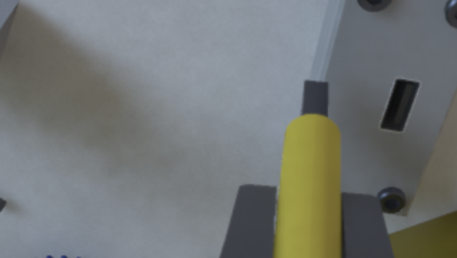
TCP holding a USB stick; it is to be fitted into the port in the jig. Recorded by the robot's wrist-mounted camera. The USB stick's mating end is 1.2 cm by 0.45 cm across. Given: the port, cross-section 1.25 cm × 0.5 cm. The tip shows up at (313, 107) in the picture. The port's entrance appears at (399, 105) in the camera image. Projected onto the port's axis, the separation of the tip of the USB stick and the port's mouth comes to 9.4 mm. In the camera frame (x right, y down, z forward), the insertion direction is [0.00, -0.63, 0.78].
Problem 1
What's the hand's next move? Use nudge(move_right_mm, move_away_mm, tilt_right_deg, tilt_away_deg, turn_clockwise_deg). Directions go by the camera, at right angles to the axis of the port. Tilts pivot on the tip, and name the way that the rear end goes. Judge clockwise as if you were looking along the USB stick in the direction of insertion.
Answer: nudge(16.7, 8.2, 2, 0, 6)
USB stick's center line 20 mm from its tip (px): (309, 175)
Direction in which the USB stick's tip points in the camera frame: [0.03, -0.63, 0.77]
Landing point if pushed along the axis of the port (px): (312, 80)
